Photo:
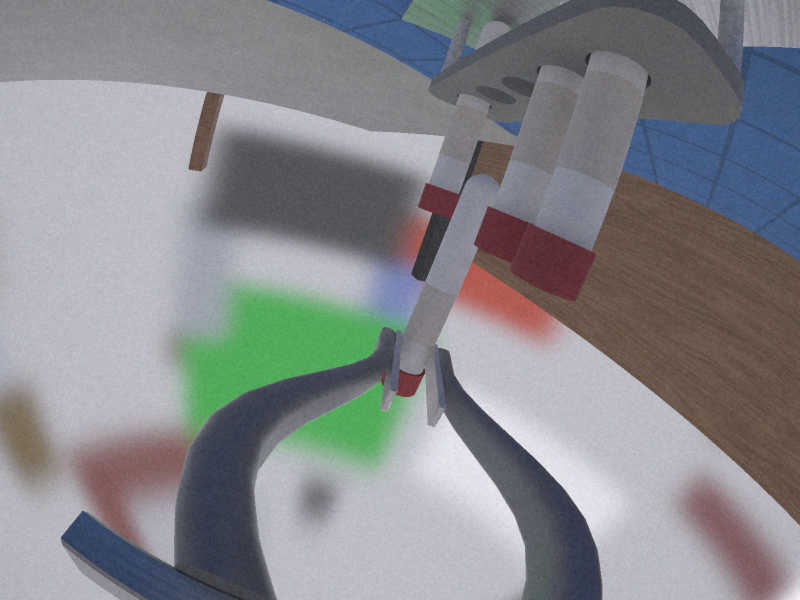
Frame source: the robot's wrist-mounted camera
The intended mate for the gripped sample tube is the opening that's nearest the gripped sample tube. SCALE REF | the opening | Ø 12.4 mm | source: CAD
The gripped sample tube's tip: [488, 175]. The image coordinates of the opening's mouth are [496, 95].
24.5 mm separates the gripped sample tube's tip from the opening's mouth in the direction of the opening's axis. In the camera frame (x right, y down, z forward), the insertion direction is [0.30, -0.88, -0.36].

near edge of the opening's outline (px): [497, 89]
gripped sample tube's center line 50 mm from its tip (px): [426, 323]
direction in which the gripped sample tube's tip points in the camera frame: [0.35, -0.88, -0.32]
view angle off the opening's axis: 73 degrees
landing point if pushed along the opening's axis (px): [513, 102]
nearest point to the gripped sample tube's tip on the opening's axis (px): [470, 168]

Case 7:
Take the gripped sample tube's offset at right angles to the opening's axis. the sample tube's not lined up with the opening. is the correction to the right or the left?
to the left

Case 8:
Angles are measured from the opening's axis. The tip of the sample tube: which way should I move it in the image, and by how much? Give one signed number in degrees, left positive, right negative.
2°

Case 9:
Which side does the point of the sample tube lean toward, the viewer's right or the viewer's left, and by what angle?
The viewer's right, 2°

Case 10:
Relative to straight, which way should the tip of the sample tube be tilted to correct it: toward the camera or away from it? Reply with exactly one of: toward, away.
toward

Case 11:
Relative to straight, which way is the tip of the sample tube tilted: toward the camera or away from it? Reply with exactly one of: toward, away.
away
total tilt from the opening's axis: 4 degrees
